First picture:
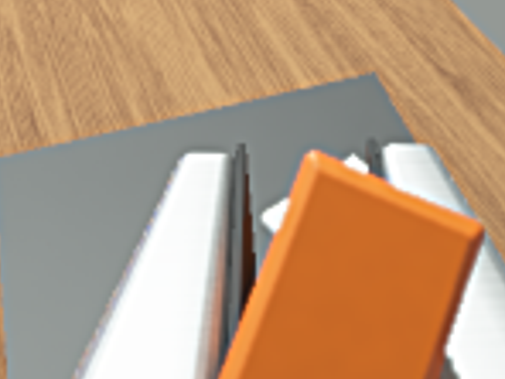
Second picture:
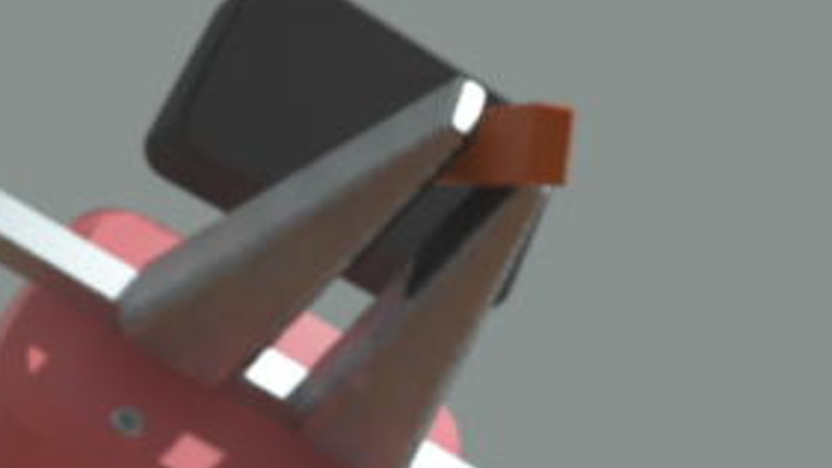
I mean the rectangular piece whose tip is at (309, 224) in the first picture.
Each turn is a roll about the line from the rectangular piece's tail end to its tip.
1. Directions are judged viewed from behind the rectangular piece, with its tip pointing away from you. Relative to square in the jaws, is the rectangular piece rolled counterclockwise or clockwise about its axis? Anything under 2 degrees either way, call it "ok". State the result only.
Clockwise
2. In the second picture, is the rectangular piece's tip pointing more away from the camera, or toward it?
Toward
